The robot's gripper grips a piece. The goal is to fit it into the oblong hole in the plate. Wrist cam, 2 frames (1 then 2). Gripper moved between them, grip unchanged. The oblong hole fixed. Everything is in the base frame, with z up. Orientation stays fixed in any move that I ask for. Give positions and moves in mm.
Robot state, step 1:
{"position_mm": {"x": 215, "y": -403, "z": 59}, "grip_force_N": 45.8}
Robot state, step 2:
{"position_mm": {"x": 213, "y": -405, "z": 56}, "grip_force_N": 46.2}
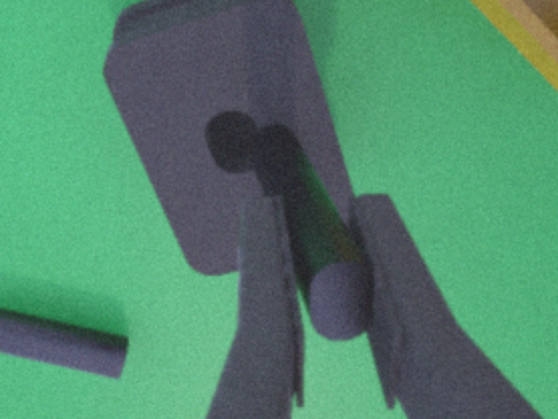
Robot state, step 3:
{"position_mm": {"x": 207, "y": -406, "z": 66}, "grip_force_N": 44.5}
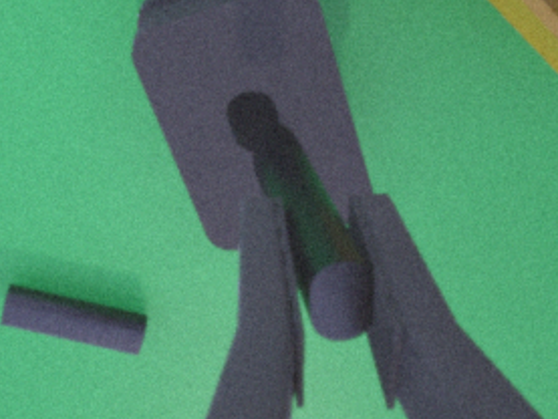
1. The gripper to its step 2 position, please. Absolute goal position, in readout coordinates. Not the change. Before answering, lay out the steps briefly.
Now at {"x": 207, "y": -406, "z": 66}
Move by {"x": 6, "y": 1, "z": -10}
x: 207 + 6 = 213
y: -406 + 1 = -405
z: 66 - 10 = 56
Answer: {"x": 213, "y": -405, "z": 56}
